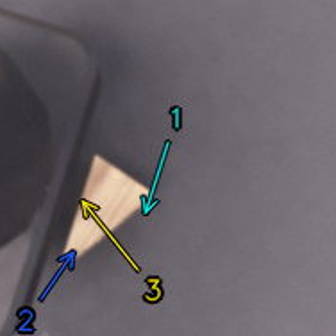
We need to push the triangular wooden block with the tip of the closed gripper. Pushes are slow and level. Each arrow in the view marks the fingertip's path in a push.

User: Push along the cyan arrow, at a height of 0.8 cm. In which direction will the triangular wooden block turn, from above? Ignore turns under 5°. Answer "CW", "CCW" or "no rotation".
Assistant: CW
